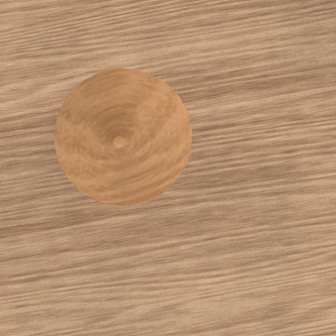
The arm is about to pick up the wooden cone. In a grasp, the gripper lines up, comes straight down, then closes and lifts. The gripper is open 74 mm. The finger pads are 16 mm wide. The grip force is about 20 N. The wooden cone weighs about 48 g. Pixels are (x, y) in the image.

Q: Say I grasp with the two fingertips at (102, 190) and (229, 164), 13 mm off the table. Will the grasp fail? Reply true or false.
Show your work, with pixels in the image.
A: Way in: a finger hits the wooden cone at (98, 178).
Answer: true
